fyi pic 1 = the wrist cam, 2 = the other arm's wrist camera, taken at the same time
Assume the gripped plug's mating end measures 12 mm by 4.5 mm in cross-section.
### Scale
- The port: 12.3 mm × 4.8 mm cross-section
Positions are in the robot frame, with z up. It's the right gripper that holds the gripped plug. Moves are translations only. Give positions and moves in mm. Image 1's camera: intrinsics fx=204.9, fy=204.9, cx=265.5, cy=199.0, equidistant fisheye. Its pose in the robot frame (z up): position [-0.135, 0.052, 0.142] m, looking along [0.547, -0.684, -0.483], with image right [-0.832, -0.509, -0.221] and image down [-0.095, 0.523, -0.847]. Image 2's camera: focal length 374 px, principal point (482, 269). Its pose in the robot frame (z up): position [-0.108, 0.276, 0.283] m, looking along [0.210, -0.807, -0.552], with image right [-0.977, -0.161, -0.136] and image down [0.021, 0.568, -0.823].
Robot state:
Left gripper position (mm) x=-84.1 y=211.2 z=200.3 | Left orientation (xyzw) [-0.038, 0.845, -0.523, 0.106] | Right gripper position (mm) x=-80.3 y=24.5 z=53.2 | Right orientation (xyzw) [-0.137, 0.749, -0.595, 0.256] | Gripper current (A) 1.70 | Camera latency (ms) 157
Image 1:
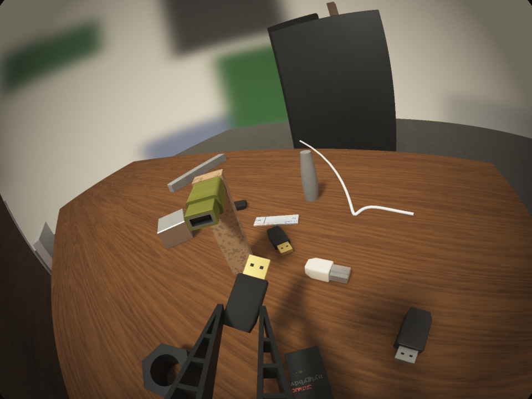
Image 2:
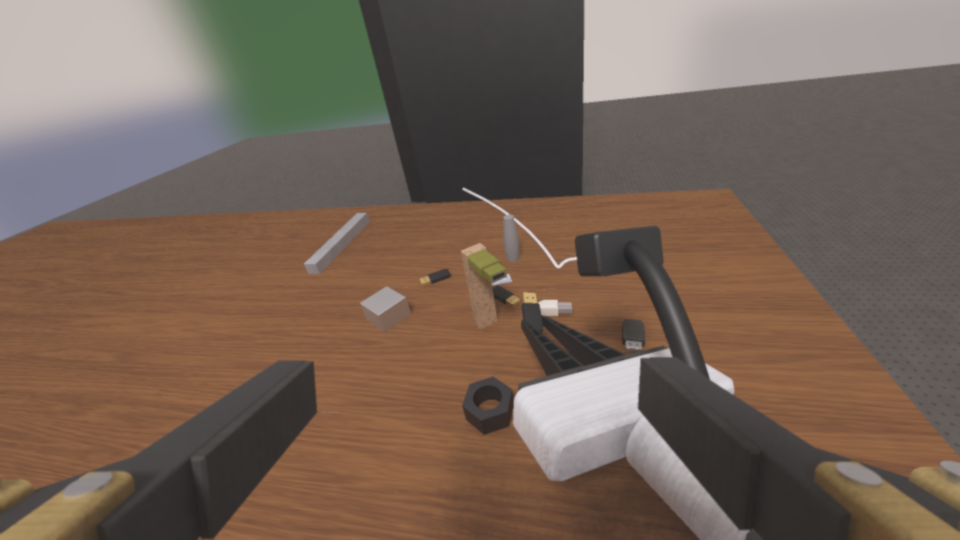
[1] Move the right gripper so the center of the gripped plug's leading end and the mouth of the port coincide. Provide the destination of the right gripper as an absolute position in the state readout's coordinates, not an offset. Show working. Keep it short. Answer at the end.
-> Now at x=-80.3 y=24.5 z=53.2
Move by x=24.7 y=8.6 z=27.5
x: -80.3 + 24.7 = -55.6
y: 24.5 + 8.6 = 33.1
z: 53.2 + 27.5 = 80.7
Final answer: x=-55.6 y=33.1 z=80.7
